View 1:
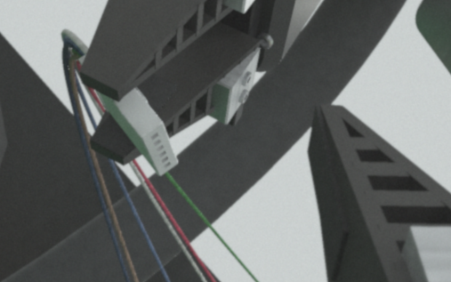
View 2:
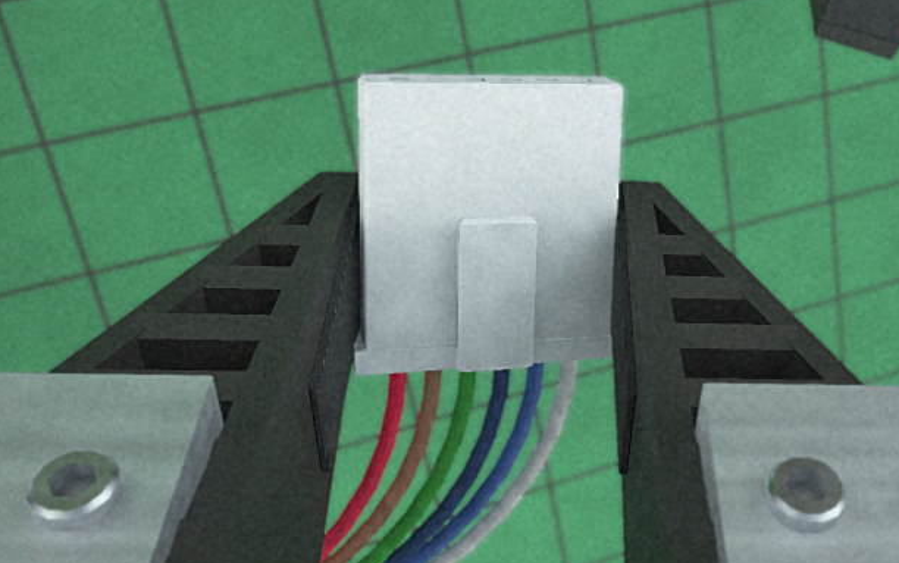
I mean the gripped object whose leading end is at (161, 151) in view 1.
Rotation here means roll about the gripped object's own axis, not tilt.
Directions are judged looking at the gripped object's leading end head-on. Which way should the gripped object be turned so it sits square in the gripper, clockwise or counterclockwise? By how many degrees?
Clockwise, 13 deg

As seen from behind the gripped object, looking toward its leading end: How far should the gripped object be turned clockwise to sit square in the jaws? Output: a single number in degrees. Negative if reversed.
-13
